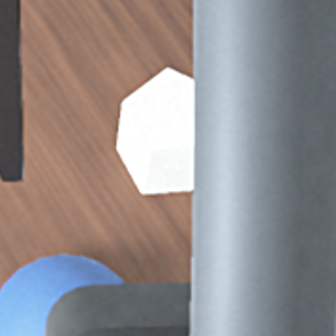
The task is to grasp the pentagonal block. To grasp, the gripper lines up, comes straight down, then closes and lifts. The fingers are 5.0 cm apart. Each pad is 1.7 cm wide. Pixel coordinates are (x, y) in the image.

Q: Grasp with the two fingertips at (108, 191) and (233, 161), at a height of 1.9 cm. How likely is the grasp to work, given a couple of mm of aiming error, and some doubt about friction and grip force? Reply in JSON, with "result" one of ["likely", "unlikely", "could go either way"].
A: {"result": "could go either way"}
